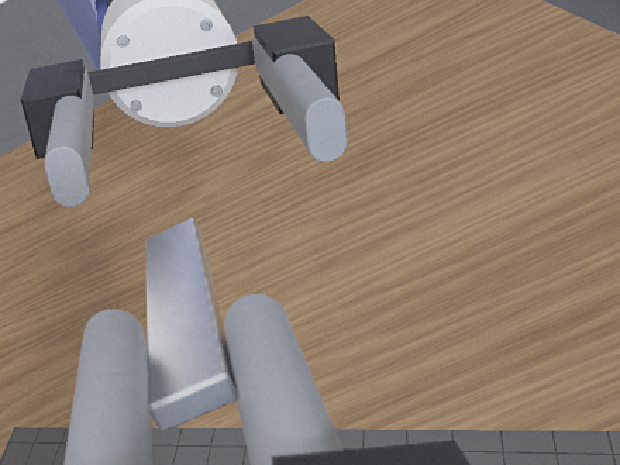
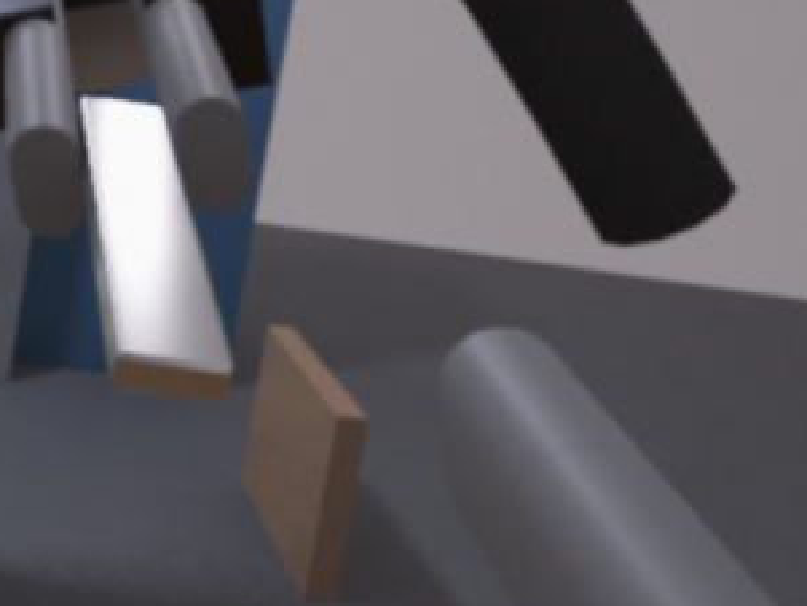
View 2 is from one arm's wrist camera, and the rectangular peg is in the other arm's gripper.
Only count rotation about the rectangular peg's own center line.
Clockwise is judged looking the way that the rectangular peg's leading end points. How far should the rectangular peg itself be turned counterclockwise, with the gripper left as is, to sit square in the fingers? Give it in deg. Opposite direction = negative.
-19.7
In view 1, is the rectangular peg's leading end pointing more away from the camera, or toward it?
away
